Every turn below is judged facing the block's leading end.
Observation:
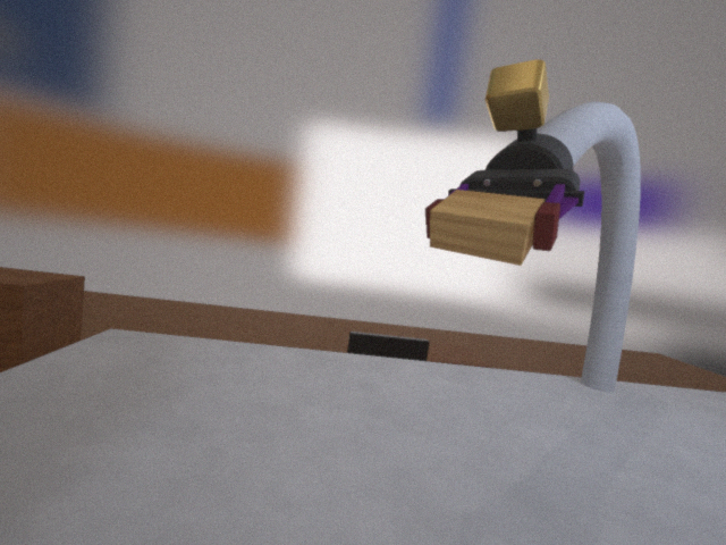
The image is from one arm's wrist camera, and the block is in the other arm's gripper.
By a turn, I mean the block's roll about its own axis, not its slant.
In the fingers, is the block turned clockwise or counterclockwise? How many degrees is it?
clockwise, 5 degrees
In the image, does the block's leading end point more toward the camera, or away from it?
toward
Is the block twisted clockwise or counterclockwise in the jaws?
clockwise
